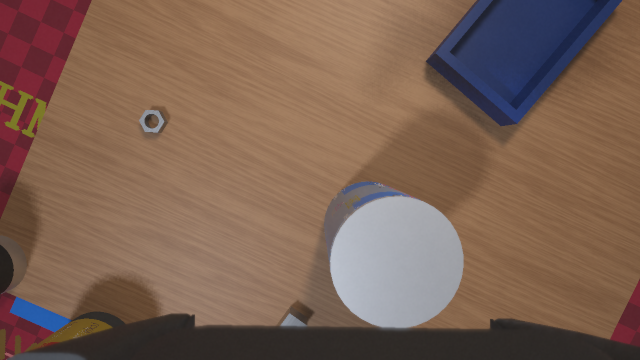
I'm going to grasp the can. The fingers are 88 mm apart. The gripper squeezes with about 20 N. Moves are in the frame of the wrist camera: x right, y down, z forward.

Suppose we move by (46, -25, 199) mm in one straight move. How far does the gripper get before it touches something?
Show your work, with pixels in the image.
Path of the gripper's tip: (343, 323) to (390, 204)
Height above the table: 208 mm to 9 mm
After 149 mm, the body of the gripper hits the can at (345, 220).
Answer: About 149 mm

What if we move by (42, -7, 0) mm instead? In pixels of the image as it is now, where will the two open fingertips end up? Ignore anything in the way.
(336, 298) and (629, 303)

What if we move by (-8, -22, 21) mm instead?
(187, 238) and (443, 243)
